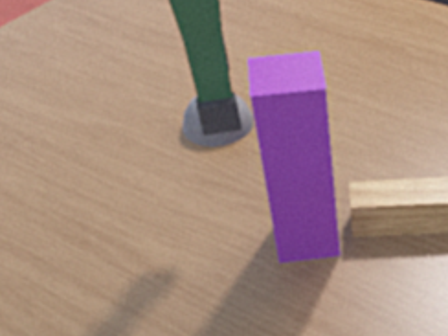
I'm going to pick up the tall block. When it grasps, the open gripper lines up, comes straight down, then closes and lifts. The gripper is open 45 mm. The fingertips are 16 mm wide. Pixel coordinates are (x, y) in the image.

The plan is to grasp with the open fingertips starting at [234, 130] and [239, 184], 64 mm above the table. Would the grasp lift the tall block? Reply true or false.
false
